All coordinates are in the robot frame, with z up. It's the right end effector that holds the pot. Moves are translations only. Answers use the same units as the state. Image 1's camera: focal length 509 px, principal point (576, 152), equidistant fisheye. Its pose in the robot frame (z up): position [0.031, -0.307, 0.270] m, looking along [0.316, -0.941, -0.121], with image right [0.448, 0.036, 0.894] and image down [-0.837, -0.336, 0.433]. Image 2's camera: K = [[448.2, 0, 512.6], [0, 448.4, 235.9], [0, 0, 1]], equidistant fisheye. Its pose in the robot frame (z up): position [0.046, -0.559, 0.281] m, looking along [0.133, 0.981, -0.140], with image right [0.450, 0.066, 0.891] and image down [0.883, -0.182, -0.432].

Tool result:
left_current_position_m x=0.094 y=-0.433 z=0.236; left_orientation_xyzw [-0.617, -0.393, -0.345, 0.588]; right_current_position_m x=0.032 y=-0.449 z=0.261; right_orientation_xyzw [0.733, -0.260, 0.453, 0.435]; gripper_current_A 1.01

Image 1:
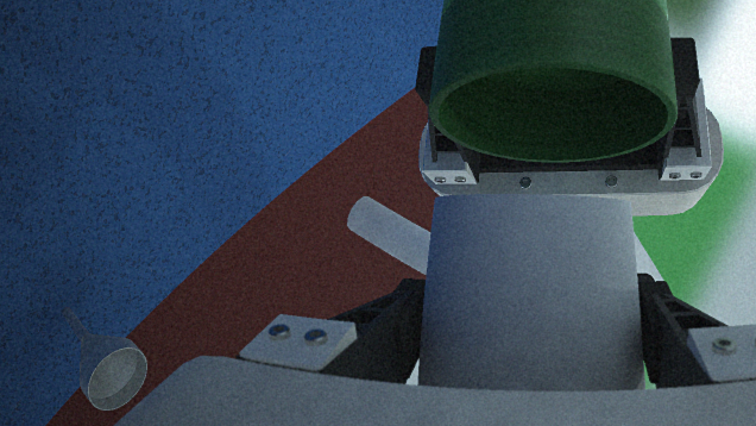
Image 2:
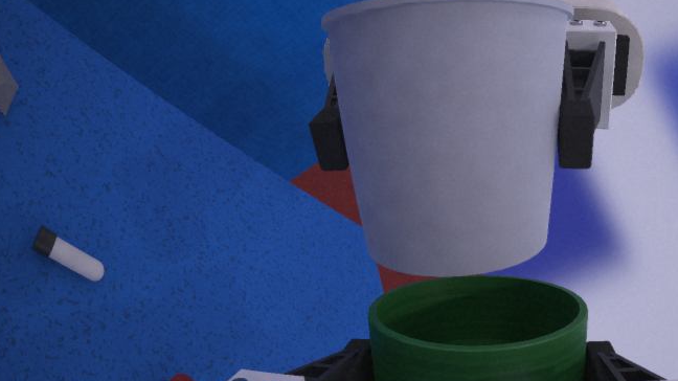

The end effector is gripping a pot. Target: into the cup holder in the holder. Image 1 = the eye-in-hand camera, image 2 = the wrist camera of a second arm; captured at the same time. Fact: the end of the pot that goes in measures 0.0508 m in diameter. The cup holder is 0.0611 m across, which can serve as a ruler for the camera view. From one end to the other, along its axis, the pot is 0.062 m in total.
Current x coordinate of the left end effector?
0.094

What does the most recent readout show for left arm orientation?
[-0.617, -0.393, -0.345, 0.588]

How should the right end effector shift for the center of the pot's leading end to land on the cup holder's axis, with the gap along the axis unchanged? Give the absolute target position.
x=0.034 y=-0.446 z=0.266
